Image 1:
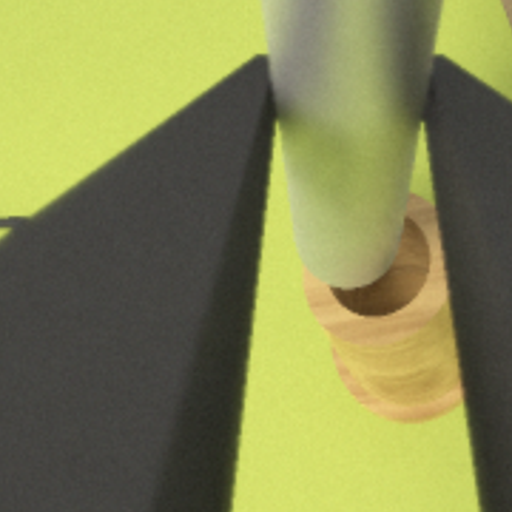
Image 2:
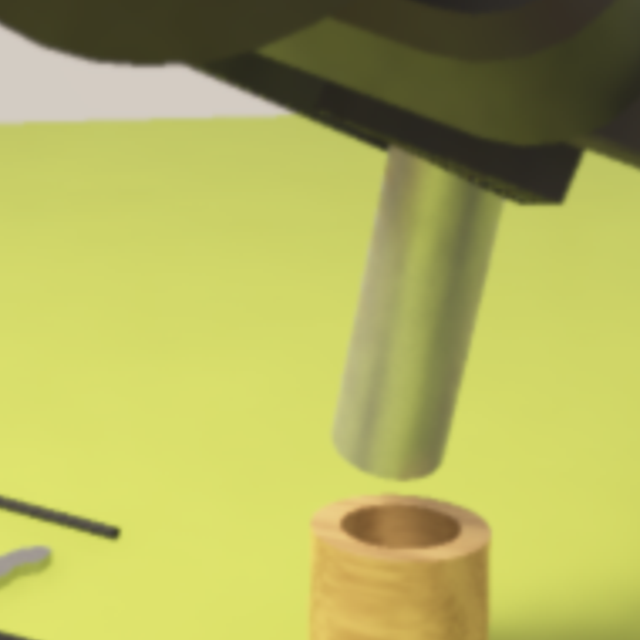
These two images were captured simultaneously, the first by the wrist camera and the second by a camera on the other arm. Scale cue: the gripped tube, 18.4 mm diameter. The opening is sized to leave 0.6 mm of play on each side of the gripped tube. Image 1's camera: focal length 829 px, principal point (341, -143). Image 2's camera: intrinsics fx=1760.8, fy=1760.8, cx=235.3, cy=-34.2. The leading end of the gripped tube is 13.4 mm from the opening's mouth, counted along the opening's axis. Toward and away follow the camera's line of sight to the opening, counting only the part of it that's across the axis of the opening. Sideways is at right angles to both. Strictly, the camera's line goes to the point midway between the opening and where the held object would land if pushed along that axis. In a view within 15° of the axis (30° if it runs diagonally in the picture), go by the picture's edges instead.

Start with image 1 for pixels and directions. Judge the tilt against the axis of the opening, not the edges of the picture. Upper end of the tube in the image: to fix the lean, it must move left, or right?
left

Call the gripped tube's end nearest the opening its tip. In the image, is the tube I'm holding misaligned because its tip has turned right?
No

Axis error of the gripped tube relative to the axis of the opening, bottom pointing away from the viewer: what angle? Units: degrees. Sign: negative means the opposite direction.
+19

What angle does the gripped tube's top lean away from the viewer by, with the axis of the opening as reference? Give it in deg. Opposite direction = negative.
-19

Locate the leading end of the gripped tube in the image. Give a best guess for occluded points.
(347, 229)

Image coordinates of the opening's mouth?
(377, 261)

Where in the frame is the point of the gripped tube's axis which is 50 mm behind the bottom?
(349, 107)

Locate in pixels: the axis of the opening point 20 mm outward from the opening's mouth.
(348, 201)

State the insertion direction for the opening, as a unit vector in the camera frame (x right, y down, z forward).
[0.27, 0.78, 0.57]

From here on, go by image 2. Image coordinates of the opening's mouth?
(400, 526)

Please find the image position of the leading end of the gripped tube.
(387, 443)

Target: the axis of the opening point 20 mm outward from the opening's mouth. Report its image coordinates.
(403, 402)

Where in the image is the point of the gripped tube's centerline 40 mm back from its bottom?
(435, 226)

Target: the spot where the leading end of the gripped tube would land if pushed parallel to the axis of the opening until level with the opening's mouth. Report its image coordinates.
(386, 525)

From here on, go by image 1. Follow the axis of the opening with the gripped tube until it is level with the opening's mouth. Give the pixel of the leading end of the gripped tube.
(367, 268)

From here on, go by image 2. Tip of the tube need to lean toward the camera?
Yes

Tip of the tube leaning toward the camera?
No
